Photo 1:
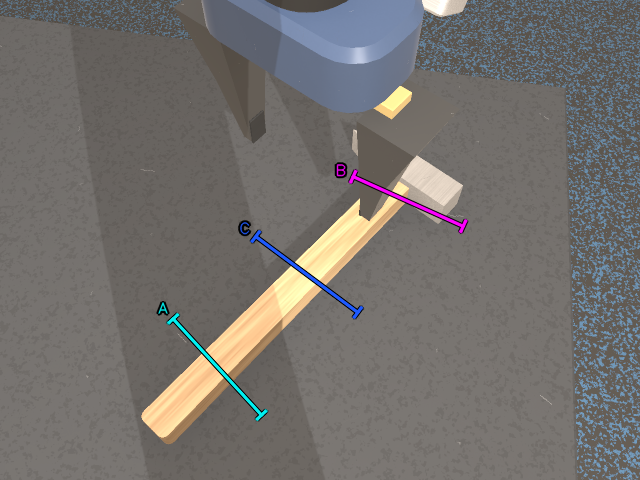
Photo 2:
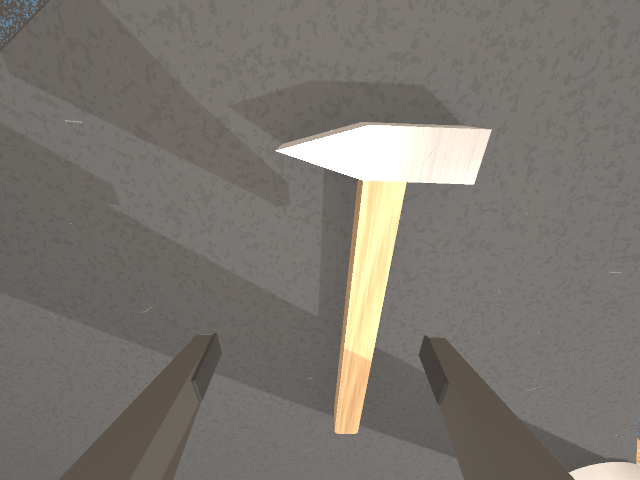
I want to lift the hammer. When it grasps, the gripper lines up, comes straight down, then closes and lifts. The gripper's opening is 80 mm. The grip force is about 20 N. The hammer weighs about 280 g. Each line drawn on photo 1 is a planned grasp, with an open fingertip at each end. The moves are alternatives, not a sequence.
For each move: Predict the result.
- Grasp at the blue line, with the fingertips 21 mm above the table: The fingers miss it, and close on air.
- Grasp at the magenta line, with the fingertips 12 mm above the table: It's held firmly, and lifts cleanly.
